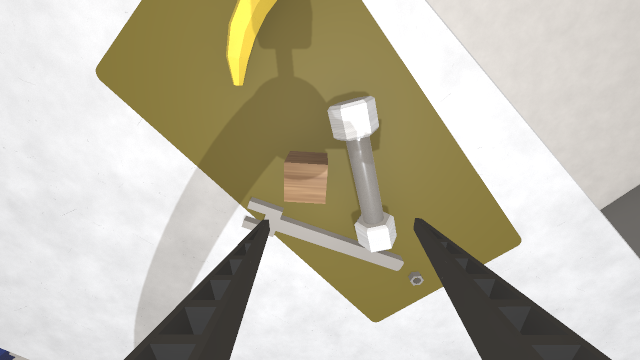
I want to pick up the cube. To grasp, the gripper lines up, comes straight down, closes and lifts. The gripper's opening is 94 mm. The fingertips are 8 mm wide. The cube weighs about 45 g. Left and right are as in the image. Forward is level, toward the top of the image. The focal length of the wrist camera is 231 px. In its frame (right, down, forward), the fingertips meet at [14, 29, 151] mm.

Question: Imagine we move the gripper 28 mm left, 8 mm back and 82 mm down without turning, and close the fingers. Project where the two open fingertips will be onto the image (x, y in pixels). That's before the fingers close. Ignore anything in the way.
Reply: [260, 185] and [354, 184]

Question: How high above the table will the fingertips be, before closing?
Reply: 42 mm

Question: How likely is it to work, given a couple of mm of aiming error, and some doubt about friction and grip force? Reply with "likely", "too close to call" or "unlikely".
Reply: too close to call

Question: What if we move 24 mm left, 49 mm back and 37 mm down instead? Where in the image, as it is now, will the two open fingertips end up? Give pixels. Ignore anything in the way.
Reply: [255, 247] and [362, 247]

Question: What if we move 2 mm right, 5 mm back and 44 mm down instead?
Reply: [283, 200] and [396, 199]
